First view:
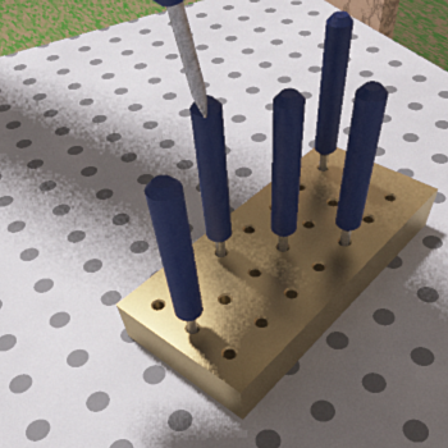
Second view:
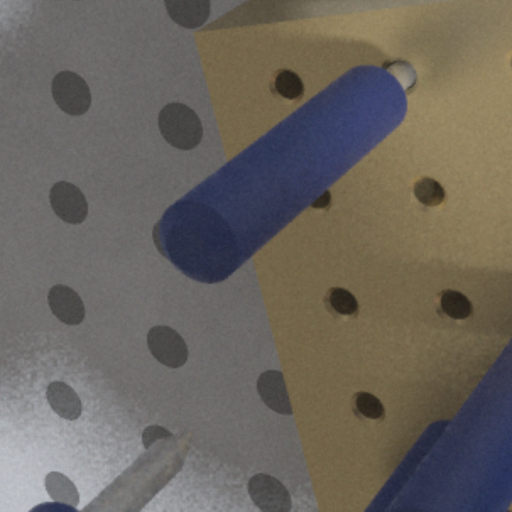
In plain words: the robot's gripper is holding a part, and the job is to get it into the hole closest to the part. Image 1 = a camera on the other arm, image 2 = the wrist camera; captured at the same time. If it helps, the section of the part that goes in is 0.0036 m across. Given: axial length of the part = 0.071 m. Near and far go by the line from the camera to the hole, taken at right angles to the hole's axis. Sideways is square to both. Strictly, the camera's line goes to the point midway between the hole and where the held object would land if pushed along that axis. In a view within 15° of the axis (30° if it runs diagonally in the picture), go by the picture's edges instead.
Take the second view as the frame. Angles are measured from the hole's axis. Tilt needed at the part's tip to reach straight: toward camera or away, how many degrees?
Toward, 9.4°
